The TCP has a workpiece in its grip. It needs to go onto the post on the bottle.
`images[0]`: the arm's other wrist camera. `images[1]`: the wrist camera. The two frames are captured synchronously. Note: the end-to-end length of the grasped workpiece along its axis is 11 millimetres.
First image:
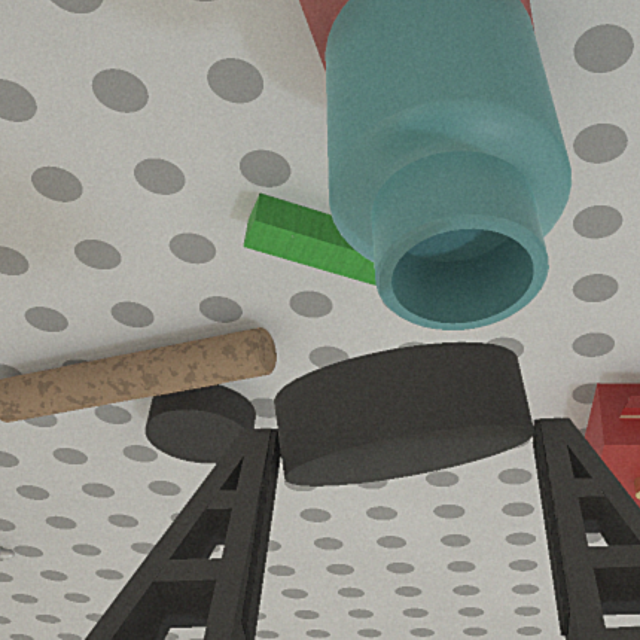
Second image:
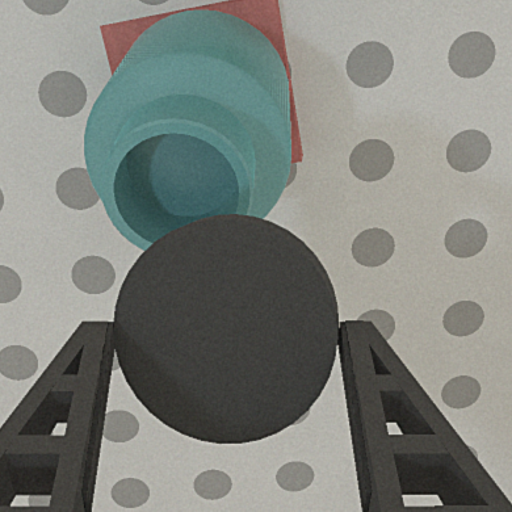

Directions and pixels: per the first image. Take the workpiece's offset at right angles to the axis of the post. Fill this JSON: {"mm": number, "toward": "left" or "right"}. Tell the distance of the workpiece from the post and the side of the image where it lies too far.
{"mm": 12.1, "toward": "left"}
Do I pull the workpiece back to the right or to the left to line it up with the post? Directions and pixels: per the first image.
right
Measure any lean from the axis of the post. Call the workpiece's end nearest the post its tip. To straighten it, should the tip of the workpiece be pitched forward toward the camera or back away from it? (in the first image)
The tip should be pitched back away from the camera.
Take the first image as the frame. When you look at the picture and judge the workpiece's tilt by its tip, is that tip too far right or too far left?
The tip is too far left.
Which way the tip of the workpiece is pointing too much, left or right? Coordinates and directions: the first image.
It points too much to the left.
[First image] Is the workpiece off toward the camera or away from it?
toward
